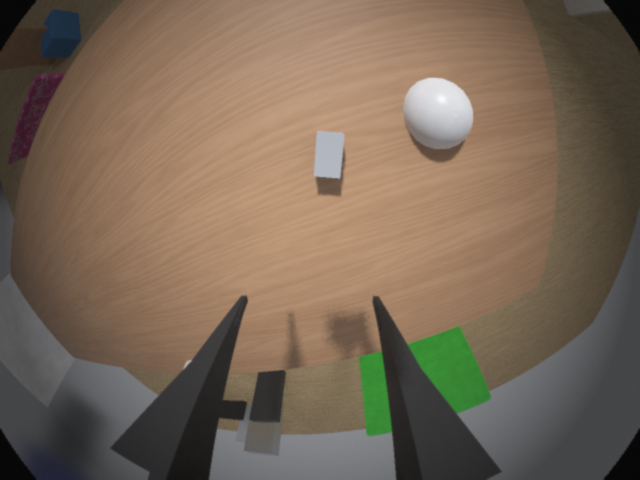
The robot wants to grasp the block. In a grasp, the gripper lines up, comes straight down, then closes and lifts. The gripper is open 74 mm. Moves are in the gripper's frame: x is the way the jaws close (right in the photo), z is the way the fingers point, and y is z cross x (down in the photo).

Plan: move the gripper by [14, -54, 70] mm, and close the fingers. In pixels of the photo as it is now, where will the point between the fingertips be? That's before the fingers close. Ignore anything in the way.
[331, 175]

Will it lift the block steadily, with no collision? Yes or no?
No

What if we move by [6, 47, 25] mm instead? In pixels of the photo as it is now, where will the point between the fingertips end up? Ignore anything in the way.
[321, 320]

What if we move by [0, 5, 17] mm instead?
[310, 286]
